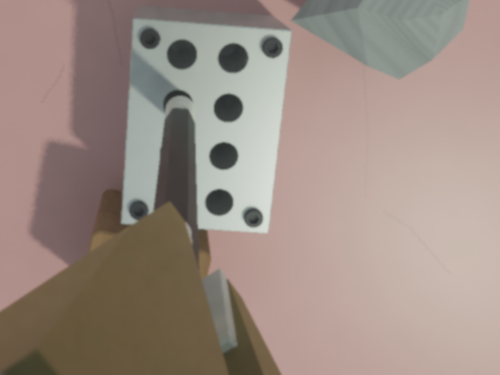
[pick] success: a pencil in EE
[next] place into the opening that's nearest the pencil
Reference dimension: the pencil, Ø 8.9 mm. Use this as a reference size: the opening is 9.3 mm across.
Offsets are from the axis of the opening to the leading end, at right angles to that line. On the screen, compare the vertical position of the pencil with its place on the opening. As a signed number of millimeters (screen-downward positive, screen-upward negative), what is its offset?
+1.5 mm
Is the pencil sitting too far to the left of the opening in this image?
No
